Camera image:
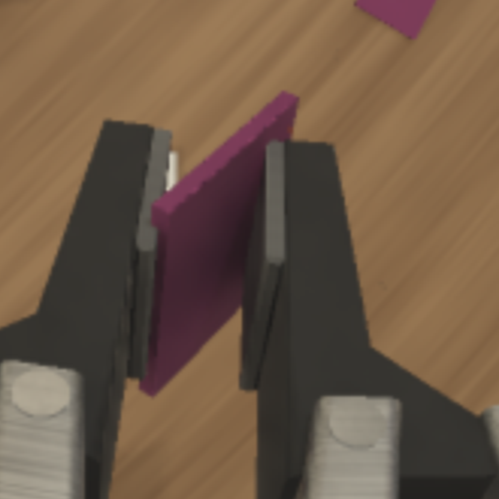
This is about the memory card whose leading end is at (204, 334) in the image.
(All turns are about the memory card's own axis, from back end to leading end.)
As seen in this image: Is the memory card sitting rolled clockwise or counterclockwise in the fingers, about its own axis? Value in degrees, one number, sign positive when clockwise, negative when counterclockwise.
32
